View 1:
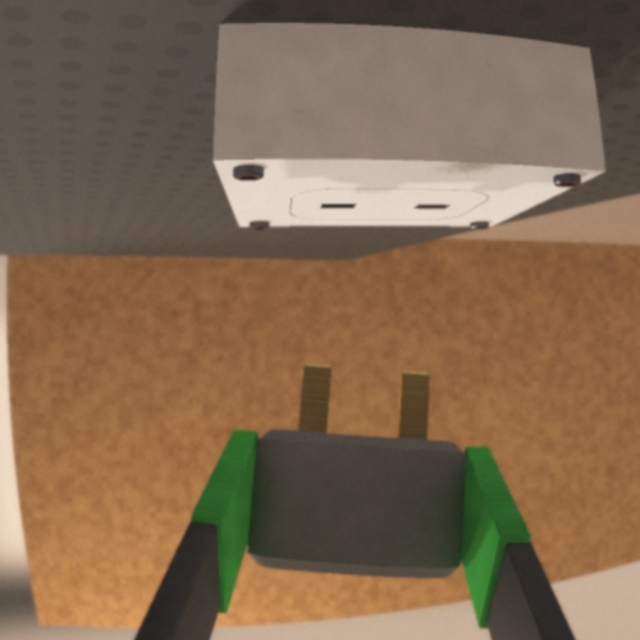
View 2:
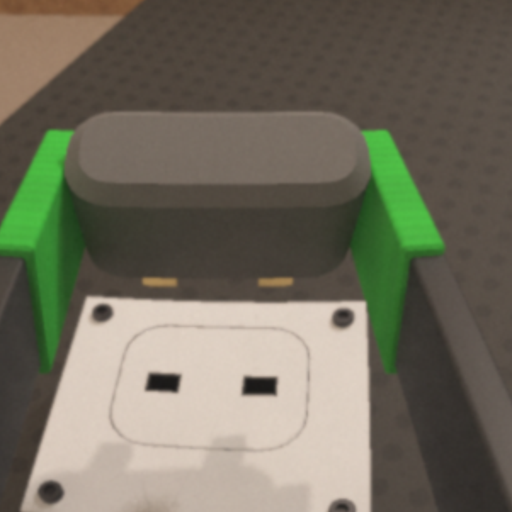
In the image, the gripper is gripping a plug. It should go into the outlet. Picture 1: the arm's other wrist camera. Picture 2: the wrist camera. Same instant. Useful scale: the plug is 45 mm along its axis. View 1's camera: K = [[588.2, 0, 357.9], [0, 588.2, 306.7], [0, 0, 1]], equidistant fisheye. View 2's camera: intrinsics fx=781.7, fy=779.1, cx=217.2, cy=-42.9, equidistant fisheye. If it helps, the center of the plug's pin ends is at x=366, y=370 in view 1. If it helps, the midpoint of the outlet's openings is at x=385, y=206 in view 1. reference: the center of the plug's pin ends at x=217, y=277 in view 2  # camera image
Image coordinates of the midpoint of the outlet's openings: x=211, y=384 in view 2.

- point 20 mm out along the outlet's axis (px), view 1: x=388, y=292
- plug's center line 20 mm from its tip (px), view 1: x=360, y=458
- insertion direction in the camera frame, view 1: [-0.02, -1.00, 0.03]
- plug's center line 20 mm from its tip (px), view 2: x=217, y=230
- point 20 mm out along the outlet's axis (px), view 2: x=200, y=332
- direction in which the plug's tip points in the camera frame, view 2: [0.00, 0.75, 0.66]
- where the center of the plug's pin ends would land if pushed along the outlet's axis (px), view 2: x=234, y=383
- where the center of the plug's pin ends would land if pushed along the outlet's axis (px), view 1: x=362, y=206
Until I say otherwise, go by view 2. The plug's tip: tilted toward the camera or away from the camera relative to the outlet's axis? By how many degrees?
18 degrees away
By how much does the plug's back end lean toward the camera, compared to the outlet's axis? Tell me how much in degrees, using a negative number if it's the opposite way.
18
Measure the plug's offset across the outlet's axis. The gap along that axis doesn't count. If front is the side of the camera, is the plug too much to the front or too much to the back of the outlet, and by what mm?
Too much to the front, 0.8 mm.
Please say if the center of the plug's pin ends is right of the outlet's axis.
yes
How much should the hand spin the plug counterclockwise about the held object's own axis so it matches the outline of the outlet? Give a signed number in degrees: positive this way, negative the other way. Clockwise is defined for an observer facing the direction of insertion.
-6
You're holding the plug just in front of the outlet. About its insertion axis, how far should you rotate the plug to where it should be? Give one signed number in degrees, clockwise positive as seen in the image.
+6°
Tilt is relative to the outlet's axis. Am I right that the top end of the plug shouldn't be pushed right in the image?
Yes
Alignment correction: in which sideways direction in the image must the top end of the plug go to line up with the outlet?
Left
